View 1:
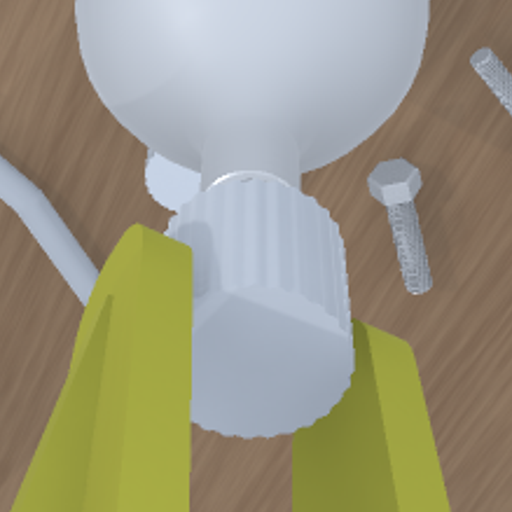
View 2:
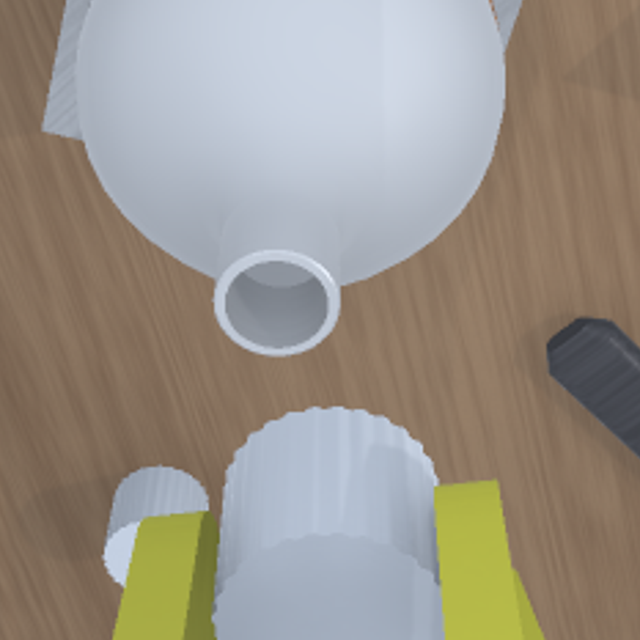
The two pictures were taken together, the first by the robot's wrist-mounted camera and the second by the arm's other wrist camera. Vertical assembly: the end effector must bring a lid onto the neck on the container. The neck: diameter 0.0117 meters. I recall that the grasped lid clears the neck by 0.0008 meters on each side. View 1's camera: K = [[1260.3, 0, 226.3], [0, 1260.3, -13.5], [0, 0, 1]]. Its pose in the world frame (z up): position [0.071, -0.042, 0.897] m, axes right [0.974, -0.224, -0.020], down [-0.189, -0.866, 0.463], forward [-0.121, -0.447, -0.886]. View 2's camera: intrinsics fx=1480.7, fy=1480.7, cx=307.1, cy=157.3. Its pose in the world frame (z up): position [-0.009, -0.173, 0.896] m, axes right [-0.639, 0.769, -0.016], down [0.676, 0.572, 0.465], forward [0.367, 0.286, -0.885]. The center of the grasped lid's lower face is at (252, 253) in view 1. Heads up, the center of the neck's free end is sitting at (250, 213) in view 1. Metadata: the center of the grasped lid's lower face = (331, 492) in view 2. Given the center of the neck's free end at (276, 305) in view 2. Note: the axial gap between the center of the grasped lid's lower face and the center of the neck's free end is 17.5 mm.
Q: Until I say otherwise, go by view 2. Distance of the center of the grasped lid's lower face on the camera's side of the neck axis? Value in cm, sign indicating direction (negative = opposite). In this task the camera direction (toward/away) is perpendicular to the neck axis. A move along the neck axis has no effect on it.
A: -0.69
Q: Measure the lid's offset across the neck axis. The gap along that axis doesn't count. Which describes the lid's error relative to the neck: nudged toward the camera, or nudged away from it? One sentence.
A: It's nudged away from the camera.
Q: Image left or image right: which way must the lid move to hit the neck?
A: Image left
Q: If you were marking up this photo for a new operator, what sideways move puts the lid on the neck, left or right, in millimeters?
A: Left, 5.3 mm
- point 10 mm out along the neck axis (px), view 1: (249, 272)
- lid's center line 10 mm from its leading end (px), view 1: (251, 325)
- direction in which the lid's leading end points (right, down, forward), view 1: [0.02, -0.46, 0.89]
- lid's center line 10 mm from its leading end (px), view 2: (331, 577)
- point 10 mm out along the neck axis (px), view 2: (272, 369)
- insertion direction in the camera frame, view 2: [0.02, -0.47, 0.88]
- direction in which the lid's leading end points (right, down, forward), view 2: [0.01, -0.47, 0.88]
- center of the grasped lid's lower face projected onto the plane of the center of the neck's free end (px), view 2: (331, 368)
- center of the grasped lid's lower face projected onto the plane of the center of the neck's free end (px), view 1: (252, 150)
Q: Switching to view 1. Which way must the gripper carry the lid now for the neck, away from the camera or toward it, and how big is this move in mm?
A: Away from the camera, 8.7 mm.
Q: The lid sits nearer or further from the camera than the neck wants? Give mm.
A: Nearer, 8.7 mm.
